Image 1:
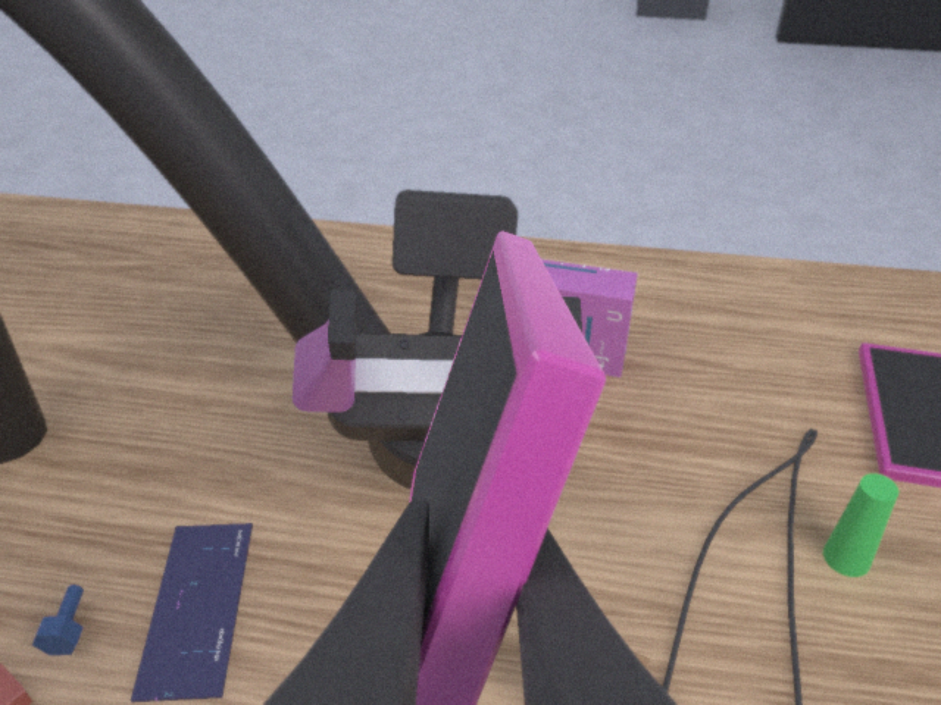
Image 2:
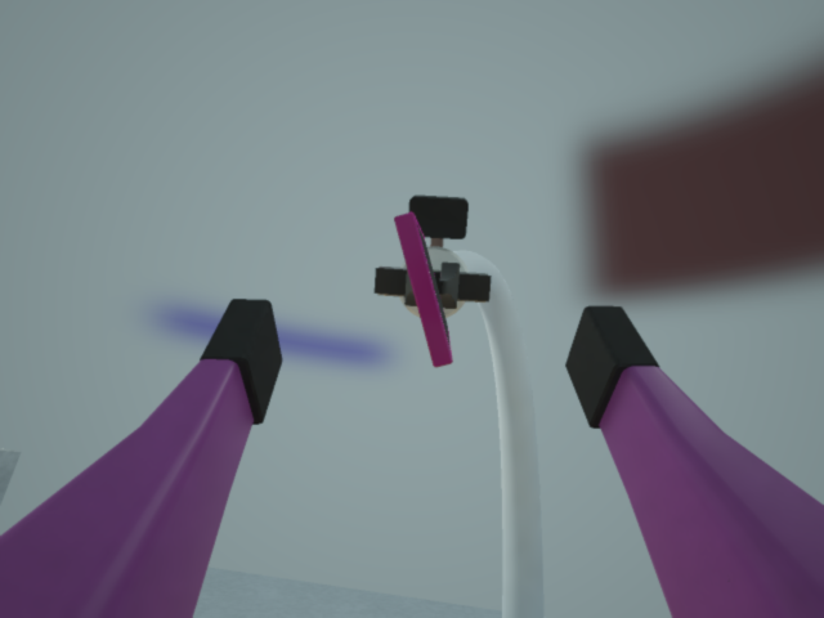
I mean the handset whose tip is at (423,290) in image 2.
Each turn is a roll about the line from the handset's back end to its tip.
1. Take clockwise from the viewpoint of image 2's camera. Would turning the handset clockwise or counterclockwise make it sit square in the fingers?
clockwise
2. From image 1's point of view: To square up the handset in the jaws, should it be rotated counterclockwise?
yes
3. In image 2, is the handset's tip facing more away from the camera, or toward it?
toward
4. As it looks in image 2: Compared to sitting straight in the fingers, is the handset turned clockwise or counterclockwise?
counterclockwise
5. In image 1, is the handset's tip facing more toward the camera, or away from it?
away
